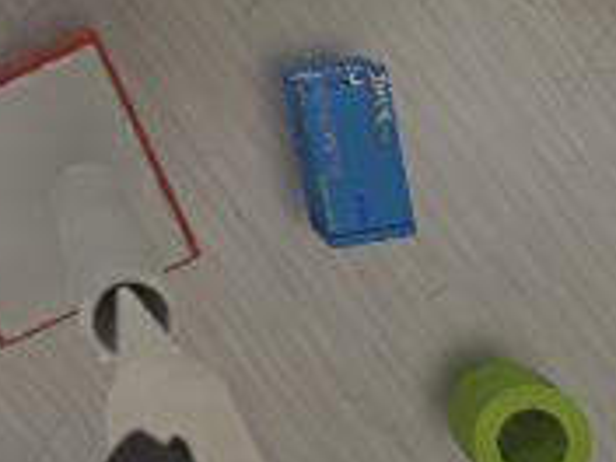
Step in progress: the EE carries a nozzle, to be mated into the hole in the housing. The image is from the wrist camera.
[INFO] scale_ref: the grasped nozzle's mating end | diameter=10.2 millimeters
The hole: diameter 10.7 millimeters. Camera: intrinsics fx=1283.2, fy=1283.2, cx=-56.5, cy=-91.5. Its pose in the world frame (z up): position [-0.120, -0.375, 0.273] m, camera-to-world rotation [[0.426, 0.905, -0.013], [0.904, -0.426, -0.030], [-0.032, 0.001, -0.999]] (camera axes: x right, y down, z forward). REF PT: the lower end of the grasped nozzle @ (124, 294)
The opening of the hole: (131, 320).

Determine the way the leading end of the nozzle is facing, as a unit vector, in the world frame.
[0.00, 0.00, -1.00]
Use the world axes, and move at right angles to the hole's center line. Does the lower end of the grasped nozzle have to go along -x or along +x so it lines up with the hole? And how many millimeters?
+x, 4.3 mm
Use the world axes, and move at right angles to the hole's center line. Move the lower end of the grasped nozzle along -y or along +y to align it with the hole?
-y
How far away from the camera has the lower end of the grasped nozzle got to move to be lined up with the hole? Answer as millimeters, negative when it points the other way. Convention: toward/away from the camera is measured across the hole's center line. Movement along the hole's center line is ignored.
+4.4
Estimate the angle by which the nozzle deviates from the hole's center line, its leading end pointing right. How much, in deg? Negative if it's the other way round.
0.0
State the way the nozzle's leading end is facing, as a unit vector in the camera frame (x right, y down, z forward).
[0.03, 0.00, 1.00]
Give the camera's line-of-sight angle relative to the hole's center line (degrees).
18.7 deg
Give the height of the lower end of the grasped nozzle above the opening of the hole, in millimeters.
2.3 mm
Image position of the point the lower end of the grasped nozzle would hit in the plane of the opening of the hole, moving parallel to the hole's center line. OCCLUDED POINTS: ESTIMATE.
(122, 289)
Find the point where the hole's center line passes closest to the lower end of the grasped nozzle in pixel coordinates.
(133, 325)
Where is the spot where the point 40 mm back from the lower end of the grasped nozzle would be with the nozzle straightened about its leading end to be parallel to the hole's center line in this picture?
(165, 409)
